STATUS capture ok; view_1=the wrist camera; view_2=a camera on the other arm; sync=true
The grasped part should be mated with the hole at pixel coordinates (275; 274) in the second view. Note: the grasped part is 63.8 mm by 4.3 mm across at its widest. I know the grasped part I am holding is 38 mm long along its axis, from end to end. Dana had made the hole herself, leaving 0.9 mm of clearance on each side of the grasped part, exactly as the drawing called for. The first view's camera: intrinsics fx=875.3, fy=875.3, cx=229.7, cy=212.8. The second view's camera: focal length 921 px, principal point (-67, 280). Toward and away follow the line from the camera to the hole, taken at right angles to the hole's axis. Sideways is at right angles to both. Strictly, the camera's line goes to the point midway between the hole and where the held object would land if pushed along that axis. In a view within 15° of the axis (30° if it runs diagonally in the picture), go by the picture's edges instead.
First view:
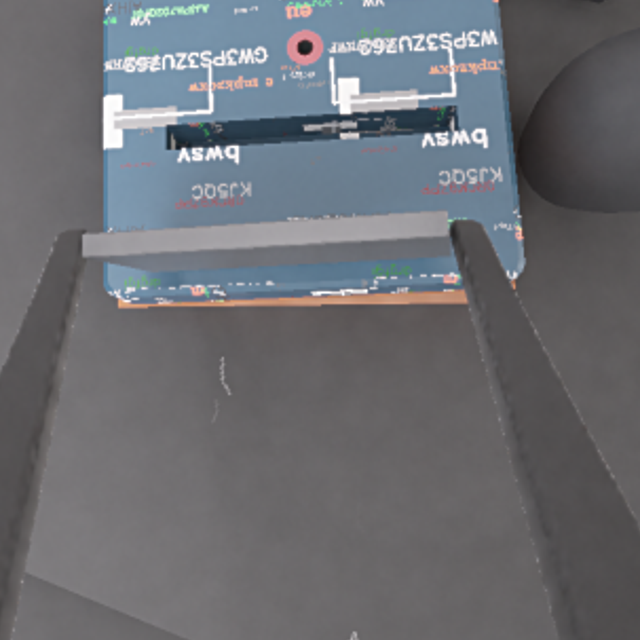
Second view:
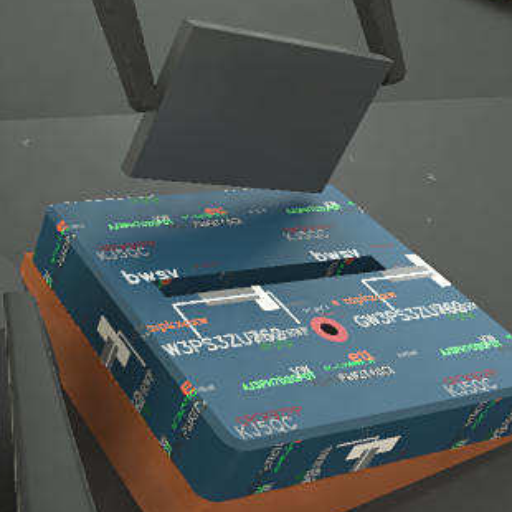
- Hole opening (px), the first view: (309, 128)
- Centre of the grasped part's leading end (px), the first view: (295, 254)
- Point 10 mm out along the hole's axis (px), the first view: (307, 114)
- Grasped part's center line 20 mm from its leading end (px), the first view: (276, 245)
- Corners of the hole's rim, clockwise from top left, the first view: (165, 125), (457, 105), (459, 131), (165, 150)
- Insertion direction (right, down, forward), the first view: [0.12, 0.21, 0.97]
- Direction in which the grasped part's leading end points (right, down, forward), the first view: [0.25, 0.13, 0.96]
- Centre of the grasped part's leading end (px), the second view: (226, 182)
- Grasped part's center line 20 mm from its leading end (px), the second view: (261, 110)
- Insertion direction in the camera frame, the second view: [-0.16, 0.78, 0.60]
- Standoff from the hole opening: 6.3 mm
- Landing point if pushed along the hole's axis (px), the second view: (217, 202)
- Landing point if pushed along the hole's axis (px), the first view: (296, 259)
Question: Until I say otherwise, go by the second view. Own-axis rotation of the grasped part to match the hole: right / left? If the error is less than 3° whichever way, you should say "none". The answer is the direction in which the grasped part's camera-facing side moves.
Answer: none
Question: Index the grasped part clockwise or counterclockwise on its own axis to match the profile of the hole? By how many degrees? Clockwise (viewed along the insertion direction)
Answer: 0.6° counterclockwise
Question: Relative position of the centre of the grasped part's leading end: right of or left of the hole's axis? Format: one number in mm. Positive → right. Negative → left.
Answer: -19.4
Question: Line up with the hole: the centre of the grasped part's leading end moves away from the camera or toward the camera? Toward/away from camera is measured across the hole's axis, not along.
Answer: Toward
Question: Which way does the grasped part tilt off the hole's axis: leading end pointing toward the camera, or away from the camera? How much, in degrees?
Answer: 8.2° toward
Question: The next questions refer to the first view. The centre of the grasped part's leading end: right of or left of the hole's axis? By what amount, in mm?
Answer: 3.2 mm left
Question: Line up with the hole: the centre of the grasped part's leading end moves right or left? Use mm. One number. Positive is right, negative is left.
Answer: 3.2
